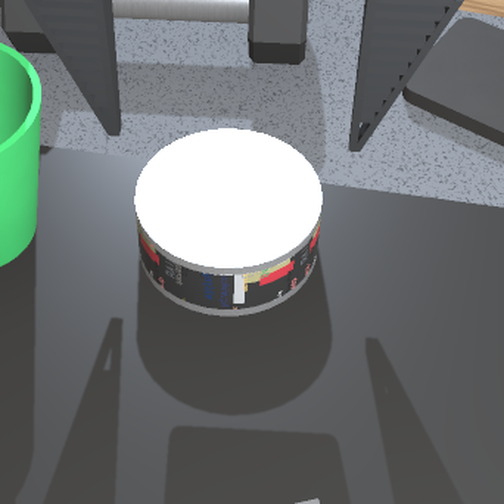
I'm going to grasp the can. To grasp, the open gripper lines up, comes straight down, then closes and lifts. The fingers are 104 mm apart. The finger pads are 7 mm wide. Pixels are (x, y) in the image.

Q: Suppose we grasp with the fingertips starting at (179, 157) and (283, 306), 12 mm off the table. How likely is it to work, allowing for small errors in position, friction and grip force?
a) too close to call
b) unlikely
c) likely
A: c
